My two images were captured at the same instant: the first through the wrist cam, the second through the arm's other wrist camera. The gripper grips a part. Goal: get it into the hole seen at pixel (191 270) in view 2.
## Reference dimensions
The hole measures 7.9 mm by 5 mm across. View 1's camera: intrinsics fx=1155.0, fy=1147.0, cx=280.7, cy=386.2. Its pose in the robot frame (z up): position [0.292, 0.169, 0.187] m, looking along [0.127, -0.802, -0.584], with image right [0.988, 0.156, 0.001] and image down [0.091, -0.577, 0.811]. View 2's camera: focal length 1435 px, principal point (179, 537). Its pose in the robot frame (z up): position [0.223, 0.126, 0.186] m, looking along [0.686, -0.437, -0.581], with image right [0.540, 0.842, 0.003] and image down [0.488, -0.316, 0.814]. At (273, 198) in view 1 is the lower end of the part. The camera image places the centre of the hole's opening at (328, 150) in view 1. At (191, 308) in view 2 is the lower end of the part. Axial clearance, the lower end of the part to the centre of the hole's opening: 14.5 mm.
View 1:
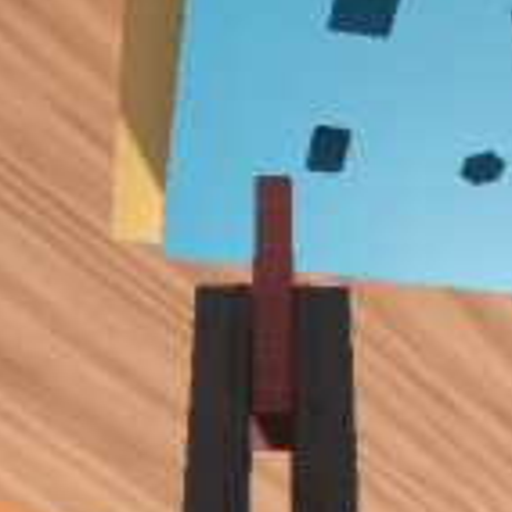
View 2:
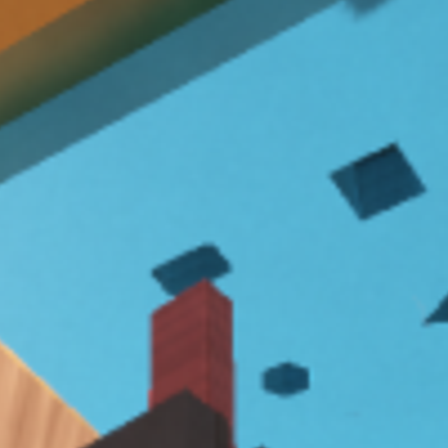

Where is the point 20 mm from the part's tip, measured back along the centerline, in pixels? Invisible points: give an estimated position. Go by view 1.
(272, 332)
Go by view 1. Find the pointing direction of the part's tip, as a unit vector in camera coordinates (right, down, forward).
[0.00, -0.81, 0.58]
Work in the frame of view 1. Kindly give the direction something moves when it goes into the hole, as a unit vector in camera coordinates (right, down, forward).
[0.00, -0.81, 0.58]
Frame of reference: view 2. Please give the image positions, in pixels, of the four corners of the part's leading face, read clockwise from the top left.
(147, 314), (205, 278), (235, 303), (177, 338)
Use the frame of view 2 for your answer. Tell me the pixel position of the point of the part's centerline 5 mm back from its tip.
(191, 348)
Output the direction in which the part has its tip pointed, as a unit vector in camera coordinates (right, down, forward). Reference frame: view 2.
[0.00, -0.81, 0.58]
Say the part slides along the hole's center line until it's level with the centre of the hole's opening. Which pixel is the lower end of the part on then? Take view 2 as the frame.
(190, 204)
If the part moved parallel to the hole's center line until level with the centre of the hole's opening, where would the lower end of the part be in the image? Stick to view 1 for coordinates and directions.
(274, 114)
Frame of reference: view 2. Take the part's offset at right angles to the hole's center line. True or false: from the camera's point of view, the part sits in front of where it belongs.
True
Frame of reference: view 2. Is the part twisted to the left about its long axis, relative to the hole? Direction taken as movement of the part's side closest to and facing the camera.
yes
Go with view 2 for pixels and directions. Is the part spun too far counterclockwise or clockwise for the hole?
Counterclockwise
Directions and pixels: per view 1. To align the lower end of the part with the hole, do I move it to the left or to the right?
right
